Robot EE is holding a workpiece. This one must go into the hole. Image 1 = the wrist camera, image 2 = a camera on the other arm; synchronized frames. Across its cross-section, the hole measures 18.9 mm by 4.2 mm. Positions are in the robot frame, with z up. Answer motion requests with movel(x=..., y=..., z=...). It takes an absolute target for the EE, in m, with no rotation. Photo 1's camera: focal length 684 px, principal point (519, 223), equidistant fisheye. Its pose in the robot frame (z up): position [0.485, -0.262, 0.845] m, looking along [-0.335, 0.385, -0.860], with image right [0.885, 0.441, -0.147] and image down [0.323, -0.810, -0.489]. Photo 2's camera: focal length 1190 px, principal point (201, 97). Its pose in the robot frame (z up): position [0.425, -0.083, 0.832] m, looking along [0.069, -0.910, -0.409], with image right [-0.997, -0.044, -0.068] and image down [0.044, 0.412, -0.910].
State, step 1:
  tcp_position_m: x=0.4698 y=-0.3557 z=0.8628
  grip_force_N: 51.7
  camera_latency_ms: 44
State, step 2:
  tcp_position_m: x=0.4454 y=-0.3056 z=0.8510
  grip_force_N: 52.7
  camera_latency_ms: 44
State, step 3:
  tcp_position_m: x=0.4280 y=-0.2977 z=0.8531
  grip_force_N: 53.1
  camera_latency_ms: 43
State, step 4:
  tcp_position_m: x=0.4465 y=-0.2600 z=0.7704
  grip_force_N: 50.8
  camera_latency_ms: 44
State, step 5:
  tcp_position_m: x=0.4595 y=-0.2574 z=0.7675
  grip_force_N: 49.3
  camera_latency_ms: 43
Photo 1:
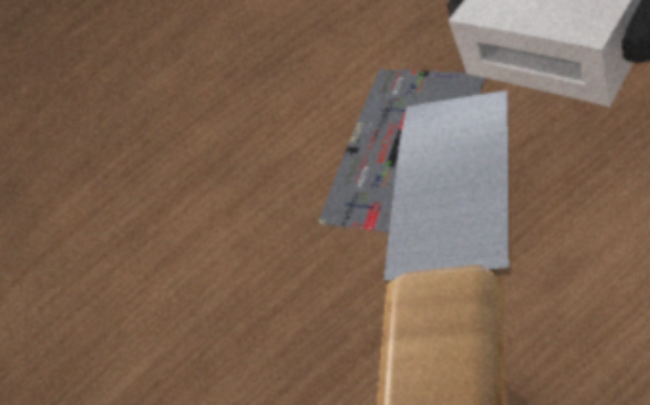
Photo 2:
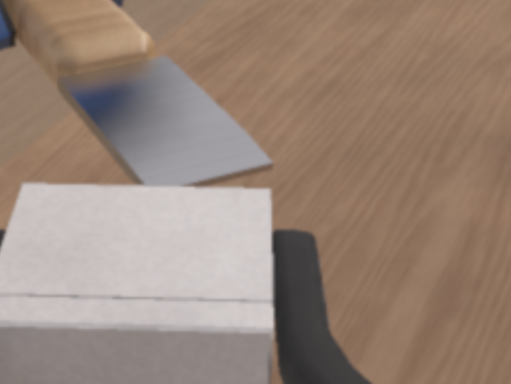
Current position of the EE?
x=0.4595 y=-0.2574 z=0.7675

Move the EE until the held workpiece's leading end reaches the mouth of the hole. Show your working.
Now at x=0.4595 y=-0.2574 z=0.7675
Move by x=0.0071 y=0.0114 z=-0.0004
x: 0.4595 + 0.0071 = 0.4666
y: -0.2574 + 0.0114 = -0.2460
z: 0.7675 - 0.0004 = 0.7671
So: movel(x=0.4666, y=-0.2460, z=0.7671)

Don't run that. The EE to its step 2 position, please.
movel(x=0.4454, y=-0.3056, z=0.8510)
